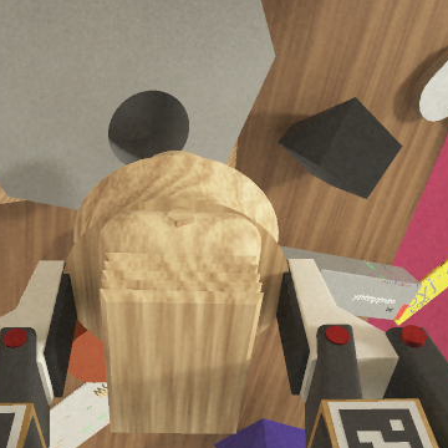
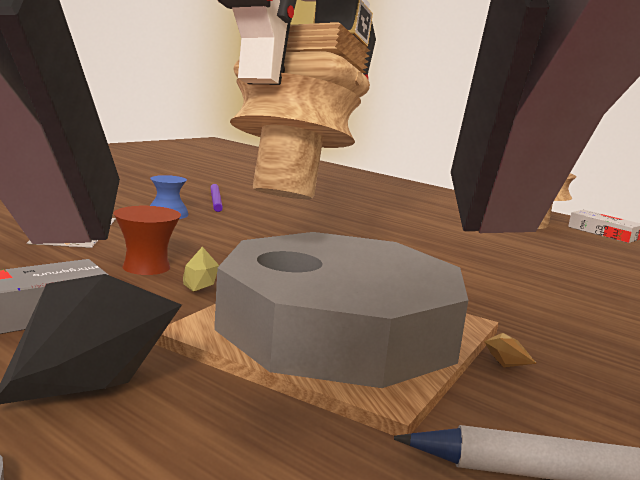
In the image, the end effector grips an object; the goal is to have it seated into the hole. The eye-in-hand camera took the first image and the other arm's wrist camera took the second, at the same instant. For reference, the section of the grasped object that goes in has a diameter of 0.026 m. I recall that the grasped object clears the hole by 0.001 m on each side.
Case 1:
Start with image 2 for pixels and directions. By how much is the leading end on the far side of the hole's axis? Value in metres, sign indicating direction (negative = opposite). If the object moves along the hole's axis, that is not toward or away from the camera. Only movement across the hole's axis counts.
+0.003
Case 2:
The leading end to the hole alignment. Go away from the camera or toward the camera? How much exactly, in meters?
toward, 0.003 m
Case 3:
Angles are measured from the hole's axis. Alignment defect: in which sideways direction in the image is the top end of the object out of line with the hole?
Right
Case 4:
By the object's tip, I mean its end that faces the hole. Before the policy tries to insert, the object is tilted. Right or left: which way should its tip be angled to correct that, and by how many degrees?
Right, 4 degrees
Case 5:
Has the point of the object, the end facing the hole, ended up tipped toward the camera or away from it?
Toward the camera
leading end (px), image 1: [176, 186]
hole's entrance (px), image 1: [149, 131]
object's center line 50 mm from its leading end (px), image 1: [176, 312]
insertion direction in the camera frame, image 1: [-0.33, -0.53, 0.78]
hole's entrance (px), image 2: [289, 261]
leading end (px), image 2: [283, 193]
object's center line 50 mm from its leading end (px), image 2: [301, 76]
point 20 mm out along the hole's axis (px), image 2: [293, 215]
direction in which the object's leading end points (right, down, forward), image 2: [-0.15, 0.99, -0.04]
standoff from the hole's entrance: 0.028 m
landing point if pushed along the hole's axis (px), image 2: [278, 258]
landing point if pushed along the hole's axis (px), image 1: [149, 148]
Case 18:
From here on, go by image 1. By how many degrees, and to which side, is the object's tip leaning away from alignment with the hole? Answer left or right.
18 degrees, right
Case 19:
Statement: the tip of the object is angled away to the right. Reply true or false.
true
